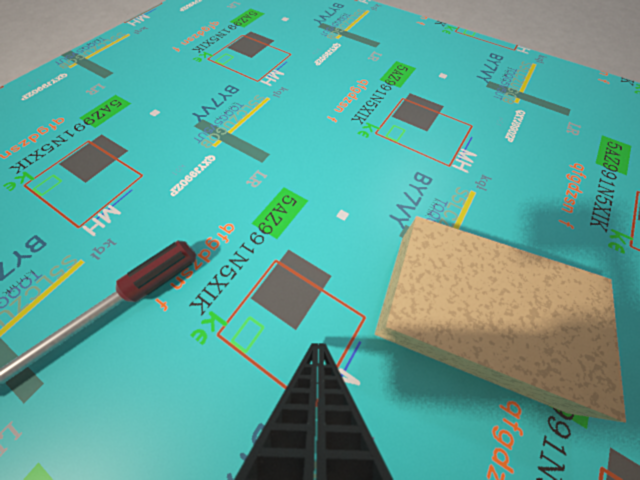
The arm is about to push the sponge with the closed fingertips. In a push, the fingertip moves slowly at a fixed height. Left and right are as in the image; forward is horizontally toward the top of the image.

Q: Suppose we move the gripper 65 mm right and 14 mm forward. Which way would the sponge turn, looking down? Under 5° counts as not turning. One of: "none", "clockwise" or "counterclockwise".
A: none
